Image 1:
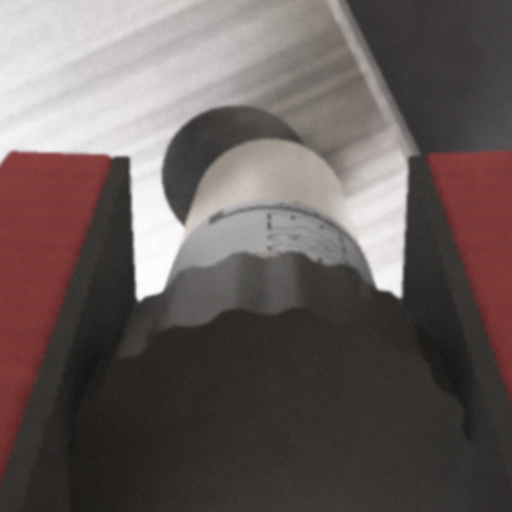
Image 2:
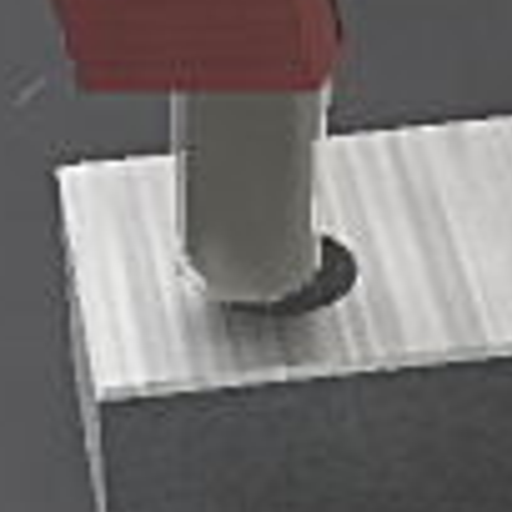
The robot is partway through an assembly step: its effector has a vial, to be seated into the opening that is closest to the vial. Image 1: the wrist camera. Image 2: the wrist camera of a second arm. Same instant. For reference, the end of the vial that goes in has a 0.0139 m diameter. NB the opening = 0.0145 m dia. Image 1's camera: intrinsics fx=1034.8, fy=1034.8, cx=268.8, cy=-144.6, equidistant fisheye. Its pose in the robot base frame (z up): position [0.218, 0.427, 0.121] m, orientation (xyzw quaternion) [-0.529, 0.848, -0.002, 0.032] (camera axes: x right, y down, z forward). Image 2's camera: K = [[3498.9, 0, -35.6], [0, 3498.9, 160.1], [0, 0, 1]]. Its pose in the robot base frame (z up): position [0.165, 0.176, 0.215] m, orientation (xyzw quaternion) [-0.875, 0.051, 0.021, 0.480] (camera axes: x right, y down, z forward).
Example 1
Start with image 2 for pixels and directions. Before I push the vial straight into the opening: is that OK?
Not yet. Tilt the vial's back end 3.4° left and 4.4° to the far side, pivoting on its tip. Shift the vial 3 mm right and 2 mm to the far side. Then guide it straight in.
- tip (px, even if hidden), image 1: (269, 210)
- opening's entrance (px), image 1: (236, 178)
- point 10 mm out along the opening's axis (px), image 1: (227, 209)
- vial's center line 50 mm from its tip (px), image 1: (270, 445)
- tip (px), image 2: (246, 262)
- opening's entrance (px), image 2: (281, 271)
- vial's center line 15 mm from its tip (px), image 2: (249, 133)
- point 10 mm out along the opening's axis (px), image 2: (277, 183)
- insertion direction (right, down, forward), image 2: [0.09, 0.84, 0.54]
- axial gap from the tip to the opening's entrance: 3 mm
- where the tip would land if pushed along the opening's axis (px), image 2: (247, 287)
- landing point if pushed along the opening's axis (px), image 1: (271, 201)
